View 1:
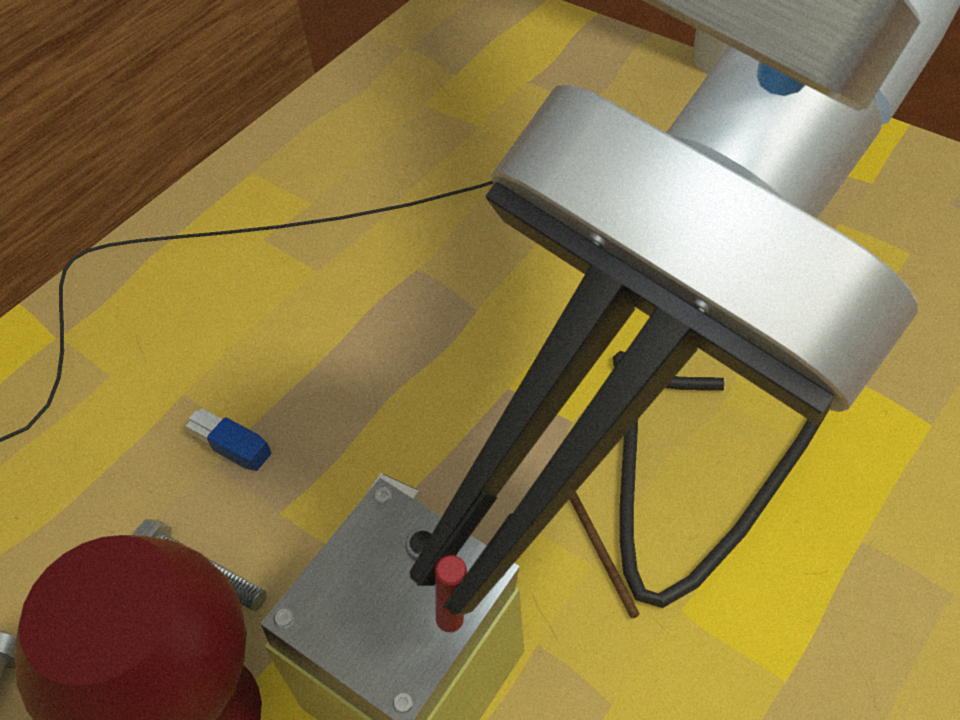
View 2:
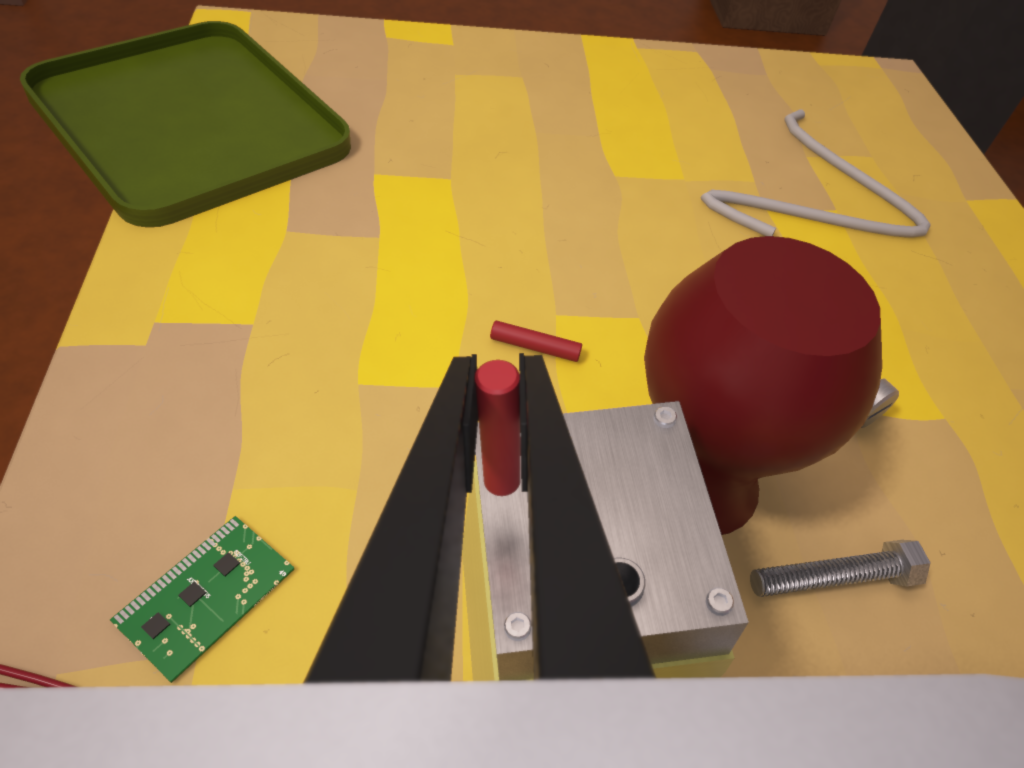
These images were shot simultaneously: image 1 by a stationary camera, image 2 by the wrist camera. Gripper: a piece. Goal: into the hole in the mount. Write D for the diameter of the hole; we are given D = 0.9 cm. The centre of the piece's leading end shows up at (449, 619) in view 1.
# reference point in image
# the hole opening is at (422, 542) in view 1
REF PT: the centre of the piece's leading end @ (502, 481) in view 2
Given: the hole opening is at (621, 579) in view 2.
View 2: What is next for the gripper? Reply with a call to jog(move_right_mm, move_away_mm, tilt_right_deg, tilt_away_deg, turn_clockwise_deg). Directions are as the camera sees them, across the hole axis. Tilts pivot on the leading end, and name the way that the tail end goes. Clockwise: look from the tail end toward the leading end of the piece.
jog(30.0, -15.0, 0, 0, 0)
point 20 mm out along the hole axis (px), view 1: (422, 517)
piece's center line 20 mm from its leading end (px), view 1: (450, 596)
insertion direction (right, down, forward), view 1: [-0.04, 0.56, 0.83]
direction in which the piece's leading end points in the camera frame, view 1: [-0.04, 0.56, 0.83]
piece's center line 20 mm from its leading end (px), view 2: (500, 434)
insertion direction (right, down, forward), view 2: [0.01, 0.62, 0.79]
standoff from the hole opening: 0.0153 m
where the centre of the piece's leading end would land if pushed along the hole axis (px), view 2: (503, 512)
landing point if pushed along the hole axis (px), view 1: (449, 635)

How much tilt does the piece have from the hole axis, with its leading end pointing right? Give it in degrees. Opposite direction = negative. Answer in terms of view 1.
0

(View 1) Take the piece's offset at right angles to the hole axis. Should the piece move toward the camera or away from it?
away

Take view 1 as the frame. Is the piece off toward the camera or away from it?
toward
